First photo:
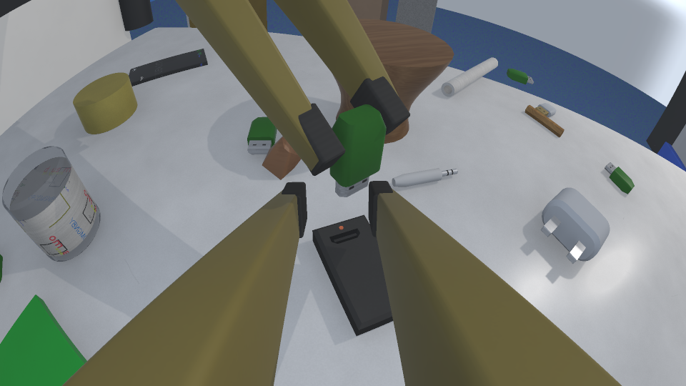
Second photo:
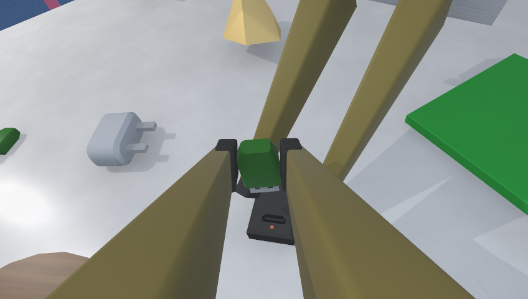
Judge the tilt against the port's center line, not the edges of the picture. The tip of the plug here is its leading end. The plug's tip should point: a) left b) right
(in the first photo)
a

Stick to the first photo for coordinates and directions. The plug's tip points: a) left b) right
b

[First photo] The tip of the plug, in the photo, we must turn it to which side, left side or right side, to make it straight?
left

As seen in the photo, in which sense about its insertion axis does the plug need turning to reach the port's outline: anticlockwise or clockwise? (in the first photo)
clockwise
